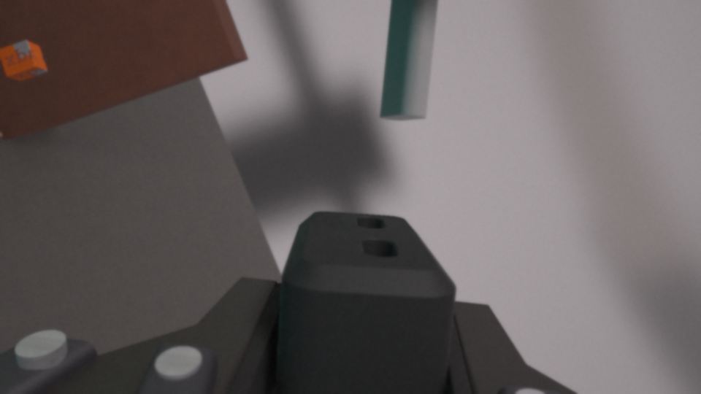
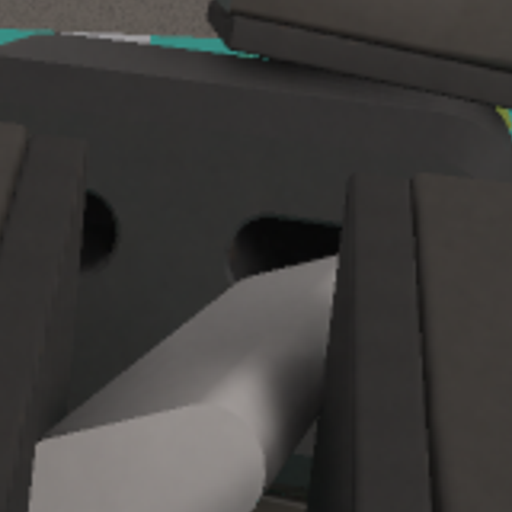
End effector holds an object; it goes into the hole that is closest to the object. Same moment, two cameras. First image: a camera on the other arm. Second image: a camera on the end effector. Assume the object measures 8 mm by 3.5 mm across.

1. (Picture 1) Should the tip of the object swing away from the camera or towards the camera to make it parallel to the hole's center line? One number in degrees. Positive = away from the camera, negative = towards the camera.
5.0
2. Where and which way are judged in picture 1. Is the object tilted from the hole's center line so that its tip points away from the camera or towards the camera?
towards
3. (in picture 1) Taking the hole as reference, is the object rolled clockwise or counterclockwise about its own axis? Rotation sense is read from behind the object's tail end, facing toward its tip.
counterclockwise
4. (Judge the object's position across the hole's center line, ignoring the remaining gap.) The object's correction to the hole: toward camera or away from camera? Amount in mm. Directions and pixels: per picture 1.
Away from camera, 0.7 mm.
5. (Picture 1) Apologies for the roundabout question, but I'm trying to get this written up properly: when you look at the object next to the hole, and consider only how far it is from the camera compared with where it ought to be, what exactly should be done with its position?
Move it farther from the camera
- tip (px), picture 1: (401, 117)
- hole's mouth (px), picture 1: (379, 246)
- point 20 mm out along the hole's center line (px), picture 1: (392, 93)
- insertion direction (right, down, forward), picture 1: [-0.07, 0.99, 0.14]
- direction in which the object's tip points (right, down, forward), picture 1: [-0.09, 0.99, 0.06]
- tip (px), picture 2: (307, 304)
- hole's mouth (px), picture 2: (310, 266)
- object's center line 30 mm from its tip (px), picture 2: (159, 456)
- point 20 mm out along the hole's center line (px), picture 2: (278, 346)
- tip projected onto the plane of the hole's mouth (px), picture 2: (329, 242)
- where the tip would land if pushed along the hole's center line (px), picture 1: (390, 249)
